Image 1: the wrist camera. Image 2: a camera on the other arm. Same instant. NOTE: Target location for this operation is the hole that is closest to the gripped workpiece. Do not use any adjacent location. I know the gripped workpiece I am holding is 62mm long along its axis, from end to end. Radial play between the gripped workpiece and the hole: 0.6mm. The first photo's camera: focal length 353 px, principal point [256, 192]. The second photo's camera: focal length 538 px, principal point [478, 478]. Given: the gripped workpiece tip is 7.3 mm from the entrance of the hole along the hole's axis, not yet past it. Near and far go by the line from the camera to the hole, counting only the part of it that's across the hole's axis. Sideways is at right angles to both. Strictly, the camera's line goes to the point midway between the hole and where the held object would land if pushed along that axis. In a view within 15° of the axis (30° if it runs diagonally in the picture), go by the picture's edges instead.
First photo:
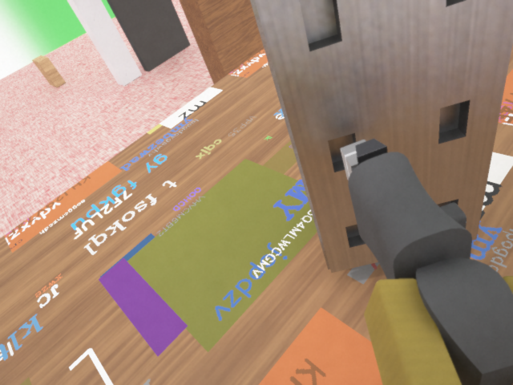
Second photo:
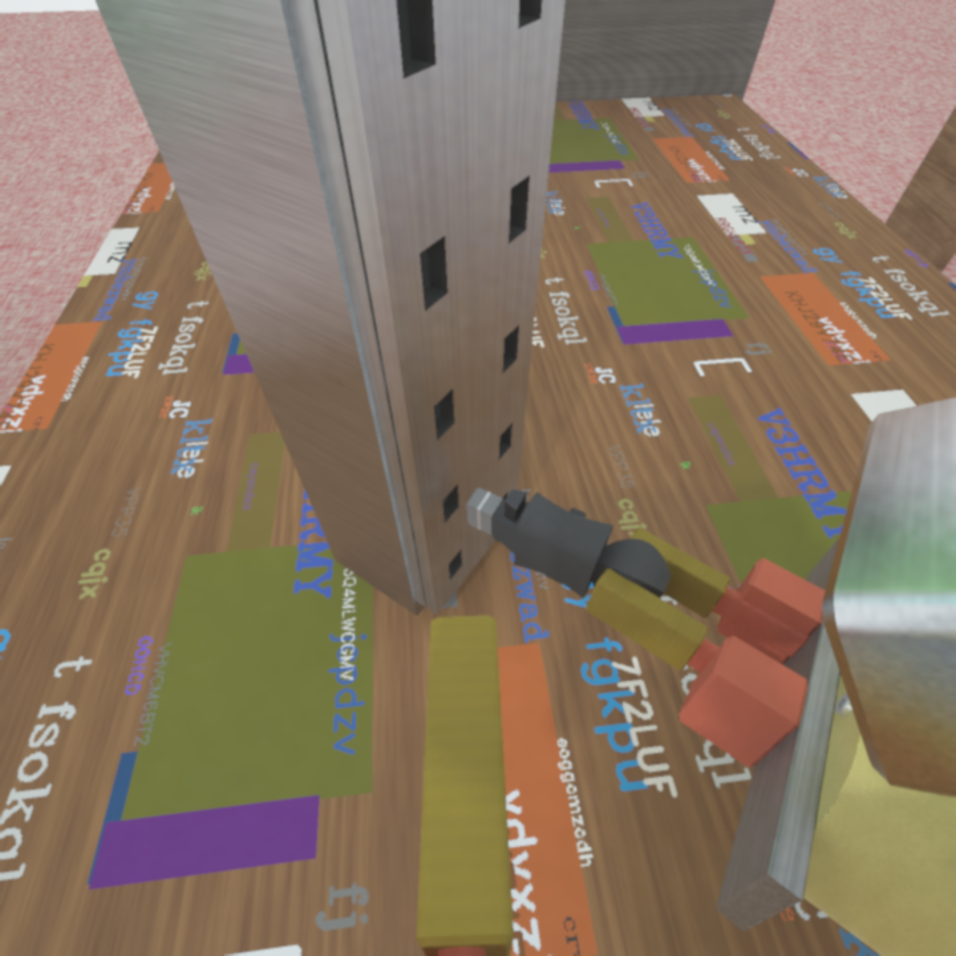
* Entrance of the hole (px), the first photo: [344, 153]
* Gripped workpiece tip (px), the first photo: [354, 158]
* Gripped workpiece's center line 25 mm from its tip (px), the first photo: [393, 219]
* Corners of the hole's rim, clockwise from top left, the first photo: [327, 140], [355, 132], [359, 165], [334, 172]
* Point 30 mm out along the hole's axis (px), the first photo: [374, 224]
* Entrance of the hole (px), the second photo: [451, 503]
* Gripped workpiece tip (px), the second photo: [472, 505]
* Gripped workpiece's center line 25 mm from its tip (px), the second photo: [544, 538]
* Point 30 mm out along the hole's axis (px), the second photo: [530, 549]
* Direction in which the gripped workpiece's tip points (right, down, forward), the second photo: [-0.87, -0.38, 0.30]
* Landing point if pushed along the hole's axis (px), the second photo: [453, 495]
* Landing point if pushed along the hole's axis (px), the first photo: [348, 144]
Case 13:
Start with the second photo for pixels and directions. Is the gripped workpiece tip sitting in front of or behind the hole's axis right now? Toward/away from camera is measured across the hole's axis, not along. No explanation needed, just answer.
In front
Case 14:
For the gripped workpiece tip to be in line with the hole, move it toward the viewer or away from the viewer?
Away
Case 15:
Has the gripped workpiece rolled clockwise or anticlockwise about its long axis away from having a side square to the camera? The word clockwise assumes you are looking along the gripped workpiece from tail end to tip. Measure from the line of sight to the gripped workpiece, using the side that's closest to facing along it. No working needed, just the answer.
Clockwise
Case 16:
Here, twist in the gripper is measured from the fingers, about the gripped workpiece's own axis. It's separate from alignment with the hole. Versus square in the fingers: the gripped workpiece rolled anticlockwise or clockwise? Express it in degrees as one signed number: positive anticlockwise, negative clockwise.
19
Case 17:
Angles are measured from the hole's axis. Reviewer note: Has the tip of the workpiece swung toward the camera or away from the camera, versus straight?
The tip has swung 3° toward the camera.
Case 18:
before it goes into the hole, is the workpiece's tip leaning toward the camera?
yes
